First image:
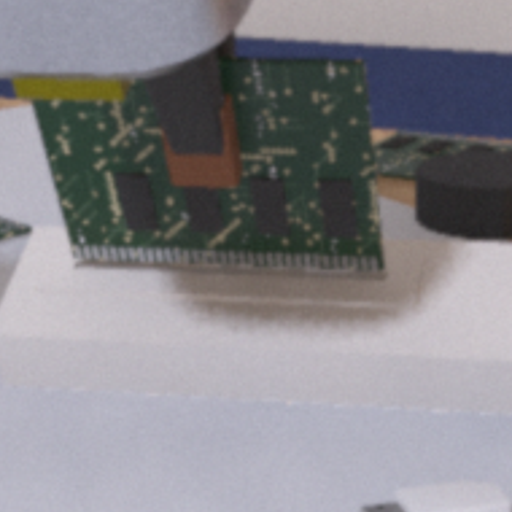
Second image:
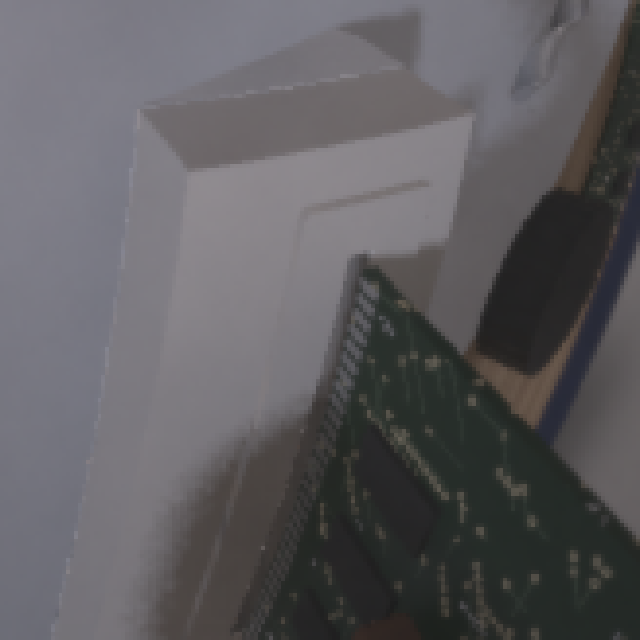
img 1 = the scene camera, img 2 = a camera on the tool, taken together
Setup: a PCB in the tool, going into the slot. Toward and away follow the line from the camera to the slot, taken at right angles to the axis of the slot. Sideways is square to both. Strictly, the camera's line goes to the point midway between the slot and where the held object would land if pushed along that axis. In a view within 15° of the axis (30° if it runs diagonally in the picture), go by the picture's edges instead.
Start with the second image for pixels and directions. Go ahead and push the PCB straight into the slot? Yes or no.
Yes. It's lined up and straight, so guide it straight in.
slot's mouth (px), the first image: [228, 269]
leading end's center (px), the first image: [227, 263]
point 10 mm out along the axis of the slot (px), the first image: [221, 234]
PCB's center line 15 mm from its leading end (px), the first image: [217, 208]
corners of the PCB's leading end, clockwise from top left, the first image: [81, 254], [379, 266], [378, 271], [79, 259]
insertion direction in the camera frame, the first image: [0.10, 0.72, 0.68]
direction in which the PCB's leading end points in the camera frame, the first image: [0.10, 0.72, 0.68]
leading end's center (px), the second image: [303, 488]
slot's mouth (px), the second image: [297, 478]
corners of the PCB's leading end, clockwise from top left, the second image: [359, 278], [372, 274], [250, 635], [240, 638]
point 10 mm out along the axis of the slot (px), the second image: [330, 531]
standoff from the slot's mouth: 0.19 cm
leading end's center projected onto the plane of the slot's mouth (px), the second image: [298, 478]
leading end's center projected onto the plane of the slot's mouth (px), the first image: [228, 269]
